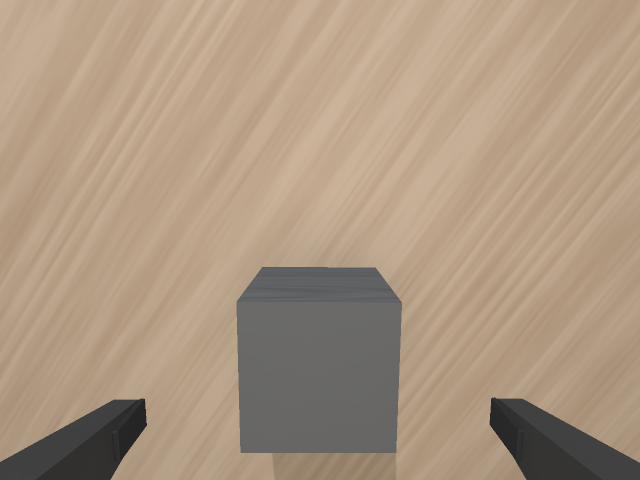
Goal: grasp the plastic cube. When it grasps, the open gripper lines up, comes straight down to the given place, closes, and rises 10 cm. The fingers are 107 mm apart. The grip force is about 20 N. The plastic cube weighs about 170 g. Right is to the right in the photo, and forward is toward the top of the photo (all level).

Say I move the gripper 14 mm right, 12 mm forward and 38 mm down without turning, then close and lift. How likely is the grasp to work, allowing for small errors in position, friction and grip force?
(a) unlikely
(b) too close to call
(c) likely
c
